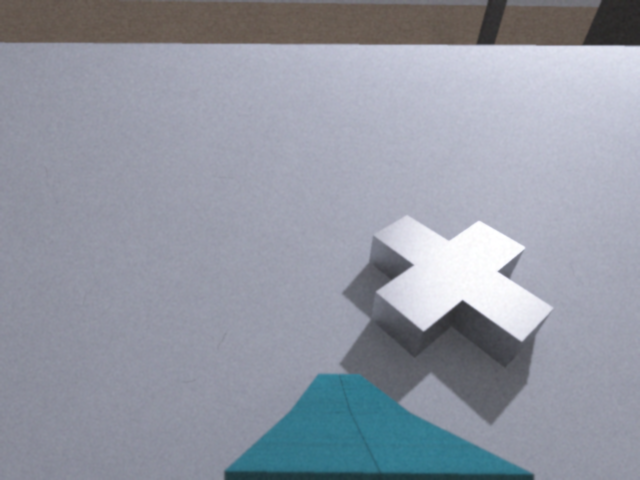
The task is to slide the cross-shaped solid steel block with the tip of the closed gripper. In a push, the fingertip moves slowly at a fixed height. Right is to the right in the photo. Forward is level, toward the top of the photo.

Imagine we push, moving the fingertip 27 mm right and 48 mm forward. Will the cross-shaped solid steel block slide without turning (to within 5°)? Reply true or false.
false
